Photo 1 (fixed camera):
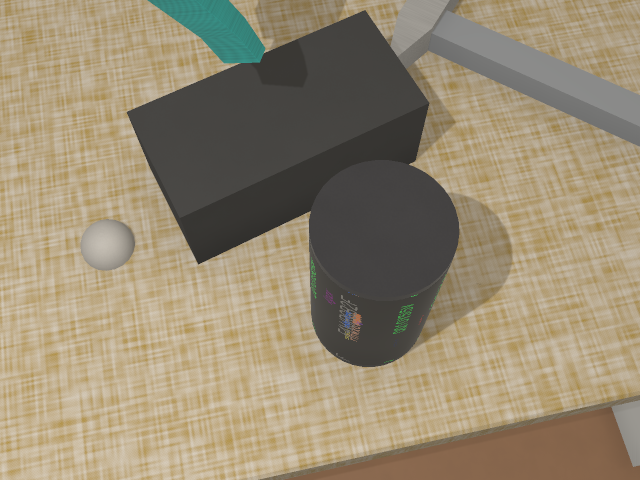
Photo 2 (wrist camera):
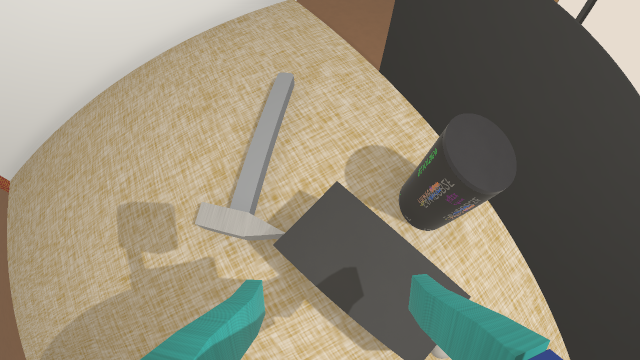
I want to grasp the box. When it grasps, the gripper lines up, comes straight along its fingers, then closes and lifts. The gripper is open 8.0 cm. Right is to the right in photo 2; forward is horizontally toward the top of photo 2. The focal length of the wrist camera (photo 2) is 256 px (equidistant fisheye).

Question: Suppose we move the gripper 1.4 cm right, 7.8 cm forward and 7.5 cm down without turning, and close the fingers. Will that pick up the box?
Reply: No.

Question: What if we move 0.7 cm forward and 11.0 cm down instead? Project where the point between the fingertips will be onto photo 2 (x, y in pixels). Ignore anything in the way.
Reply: (330, 284)

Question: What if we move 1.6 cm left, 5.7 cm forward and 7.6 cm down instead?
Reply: (312, 226)

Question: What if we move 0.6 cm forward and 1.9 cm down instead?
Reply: (336, 287)

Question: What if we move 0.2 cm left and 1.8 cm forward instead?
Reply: (334, 265)
